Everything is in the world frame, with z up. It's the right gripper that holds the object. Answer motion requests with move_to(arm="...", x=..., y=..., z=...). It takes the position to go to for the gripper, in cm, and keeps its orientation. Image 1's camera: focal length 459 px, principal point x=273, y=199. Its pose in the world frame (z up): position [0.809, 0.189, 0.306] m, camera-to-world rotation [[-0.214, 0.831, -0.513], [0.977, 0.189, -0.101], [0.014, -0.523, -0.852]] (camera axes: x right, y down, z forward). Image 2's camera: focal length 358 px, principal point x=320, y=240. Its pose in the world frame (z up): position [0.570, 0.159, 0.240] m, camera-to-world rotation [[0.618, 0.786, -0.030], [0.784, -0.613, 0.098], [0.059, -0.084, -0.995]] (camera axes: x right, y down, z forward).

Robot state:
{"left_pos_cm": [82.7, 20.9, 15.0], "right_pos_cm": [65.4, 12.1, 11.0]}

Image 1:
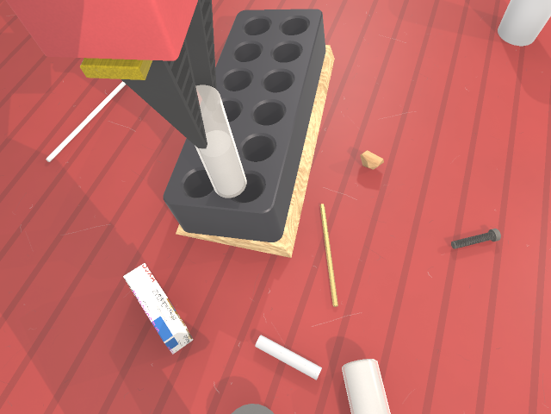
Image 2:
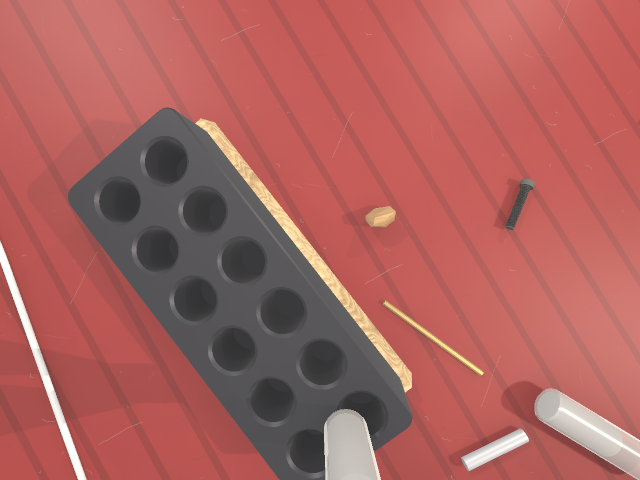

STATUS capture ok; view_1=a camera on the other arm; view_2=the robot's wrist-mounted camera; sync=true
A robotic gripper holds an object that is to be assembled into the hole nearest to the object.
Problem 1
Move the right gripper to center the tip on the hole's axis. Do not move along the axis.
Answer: move_to(arm="right", x=65.4, y=13.2, z=11.2)
